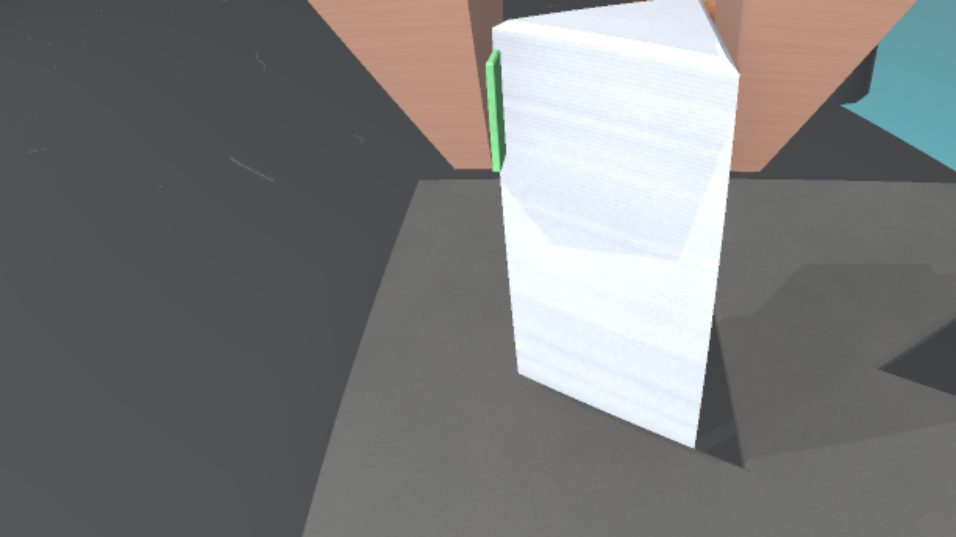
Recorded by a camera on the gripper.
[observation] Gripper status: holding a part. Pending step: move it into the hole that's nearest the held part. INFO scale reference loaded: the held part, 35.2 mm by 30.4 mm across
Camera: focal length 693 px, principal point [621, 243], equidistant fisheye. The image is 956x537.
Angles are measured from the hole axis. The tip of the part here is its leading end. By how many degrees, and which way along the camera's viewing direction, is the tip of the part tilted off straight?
3° toward the camera
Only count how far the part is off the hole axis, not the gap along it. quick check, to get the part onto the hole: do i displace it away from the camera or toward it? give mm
away from the camera, 4 mm
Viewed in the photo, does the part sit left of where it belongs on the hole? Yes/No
Yes
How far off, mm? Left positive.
6 mm
